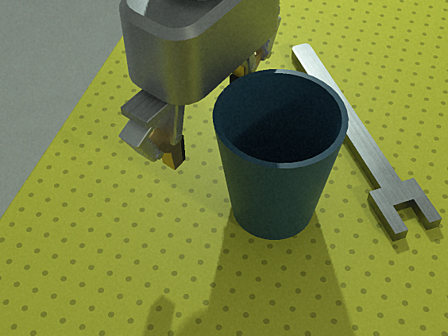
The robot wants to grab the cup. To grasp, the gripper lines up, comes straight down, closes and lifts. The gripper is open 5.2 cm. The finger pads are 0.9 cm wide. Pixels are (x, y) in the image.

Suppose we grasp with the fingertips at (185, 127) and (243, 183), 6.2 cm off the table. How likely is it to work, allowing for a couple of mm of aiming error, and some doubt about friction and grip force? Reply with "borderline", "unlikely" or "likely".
unlikely
